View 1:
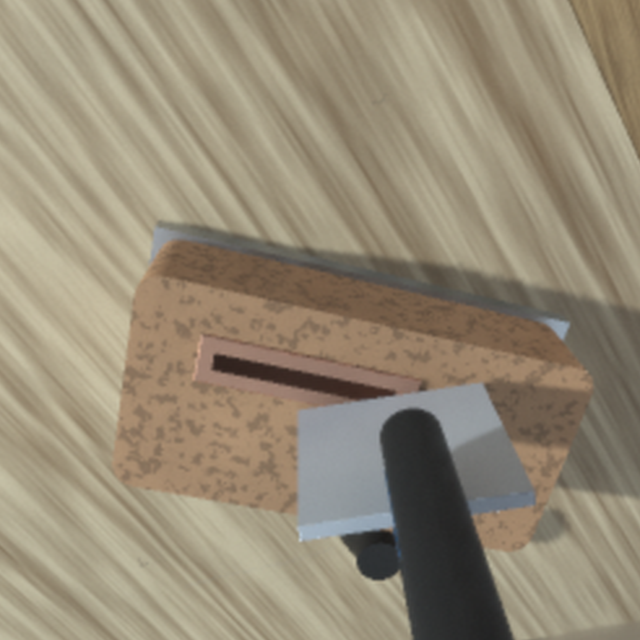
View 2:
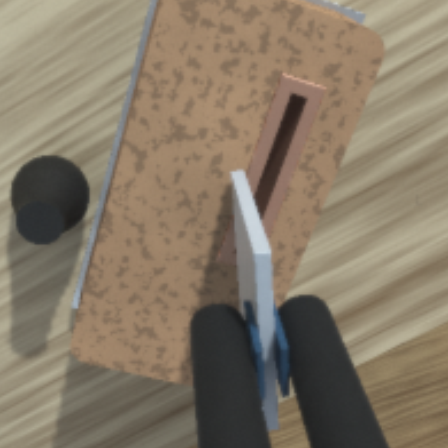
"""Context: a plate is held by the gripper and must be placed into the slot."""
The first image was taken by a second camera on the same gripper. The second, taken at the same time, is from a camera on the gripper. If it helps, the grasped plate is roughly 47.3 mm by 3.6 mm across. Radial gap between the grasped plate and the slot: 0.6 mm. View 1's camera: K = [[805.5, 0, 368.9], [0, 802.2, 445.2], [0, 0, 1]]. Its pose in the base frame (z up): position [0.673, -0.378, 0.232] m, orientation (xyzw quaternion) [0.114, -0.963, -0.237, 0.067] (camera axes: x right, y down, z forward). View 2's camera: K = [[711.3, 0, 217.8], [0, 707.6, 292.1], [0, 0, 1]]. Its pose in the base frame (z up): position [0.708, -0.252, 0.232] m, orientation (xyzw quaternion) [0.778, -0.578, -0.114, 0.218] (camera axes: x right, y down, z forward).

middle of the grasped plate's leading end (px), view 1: (390, 402)
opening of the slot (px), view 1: (308, 381)
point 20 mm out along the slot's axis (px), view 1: (309, 416)
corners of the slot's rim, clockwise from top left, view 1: (214, 353), (403, 392), (398, 408), (211, 370)
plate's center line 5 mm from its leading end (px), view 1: (392, 410)
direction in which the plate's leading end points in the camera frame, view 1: [-0.07, -0.47, 0.88]
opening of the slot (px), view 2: (268, 179)
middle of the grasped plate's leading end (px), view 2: (242, 248)
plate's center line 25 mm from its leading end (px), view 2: (252, 288)
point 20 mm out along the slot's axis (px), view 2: (279, 205)
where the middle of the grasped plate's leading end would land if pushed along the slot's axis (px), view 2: (241, 246)
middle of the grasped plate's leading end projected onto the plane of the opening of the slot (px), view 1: (390, 400)
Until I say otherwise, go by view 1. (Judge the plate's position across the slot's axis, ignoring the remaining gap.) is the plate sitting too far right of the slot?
yes
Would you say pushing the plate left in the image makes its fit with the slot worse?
No
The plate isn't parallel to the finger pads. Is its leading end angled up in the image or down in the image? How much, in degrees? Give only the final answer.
0 deg
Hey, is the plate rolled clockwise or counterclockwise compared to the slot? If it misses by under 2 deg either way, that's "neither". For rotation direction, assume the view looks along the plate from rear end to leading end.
counterclockwise
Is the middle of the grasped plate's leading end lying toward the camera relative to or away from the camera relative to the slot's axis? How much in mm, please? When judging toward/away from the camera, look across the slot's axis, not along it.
8.2 mm away
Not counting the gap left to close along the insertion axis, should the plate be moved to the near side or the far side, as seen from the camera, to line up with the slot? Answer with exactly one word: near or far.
near
